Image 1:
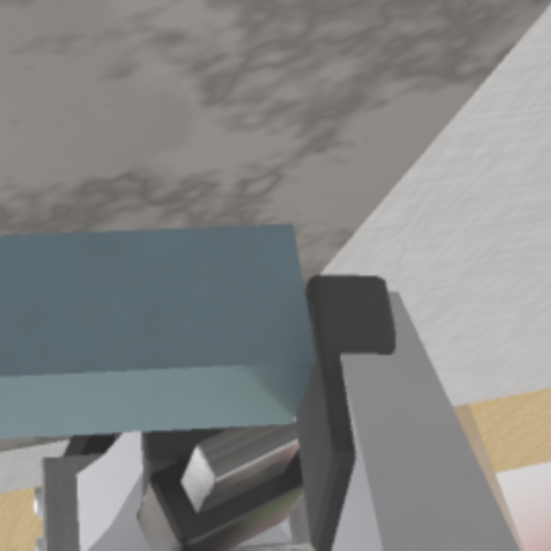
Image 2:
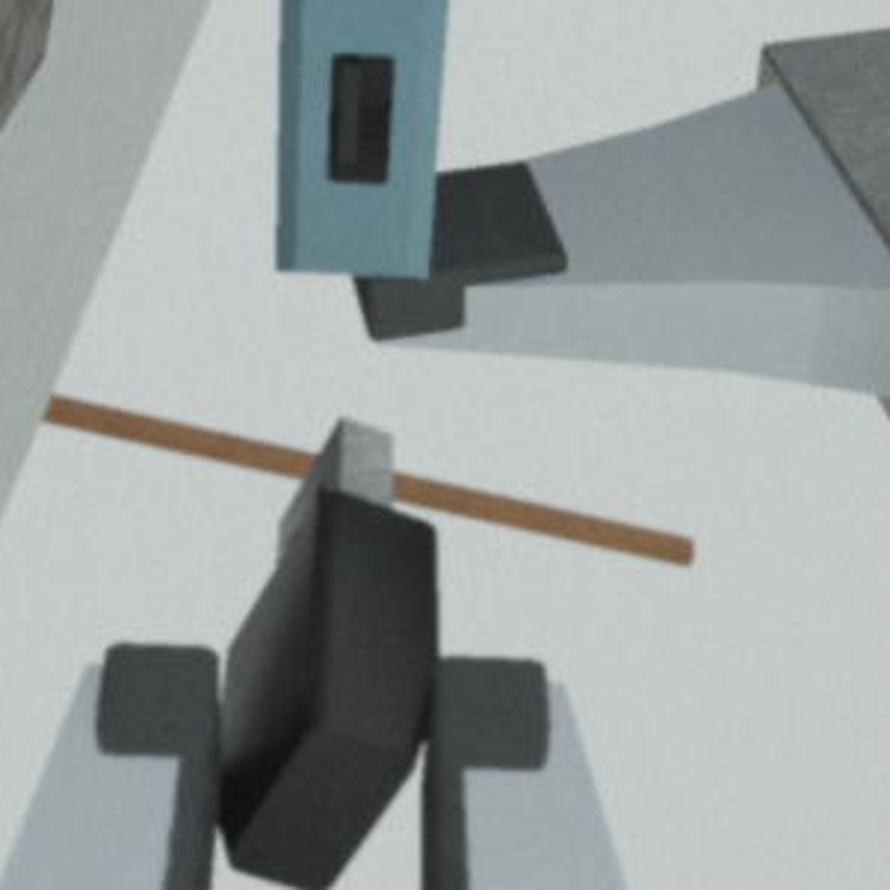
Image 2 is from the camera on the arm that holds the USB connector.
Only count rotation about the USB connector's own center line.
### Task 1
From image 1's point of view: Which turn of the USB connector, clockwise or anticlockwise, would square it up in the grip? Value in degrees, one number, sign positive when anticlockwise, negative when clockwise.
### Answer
-22
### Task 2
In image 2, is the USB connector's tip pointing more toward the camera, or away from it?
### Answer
away
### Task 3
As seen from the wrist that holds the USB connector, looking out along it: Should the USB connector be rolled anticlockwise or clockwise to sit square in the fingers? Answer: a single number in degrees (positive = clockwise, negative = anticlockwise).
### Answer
-22
